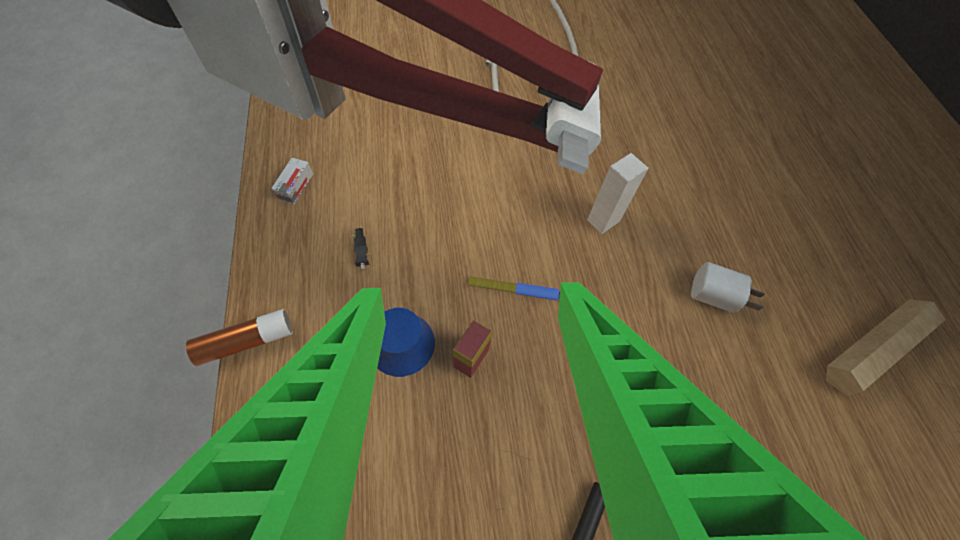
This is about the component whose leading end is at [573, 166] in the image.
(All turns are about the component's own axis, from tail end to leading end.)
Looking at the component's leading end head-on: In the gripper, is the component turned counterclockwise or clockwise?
Clockwise
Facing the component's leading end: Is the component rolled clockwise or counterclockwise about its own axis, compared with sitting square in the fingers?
Clockwise
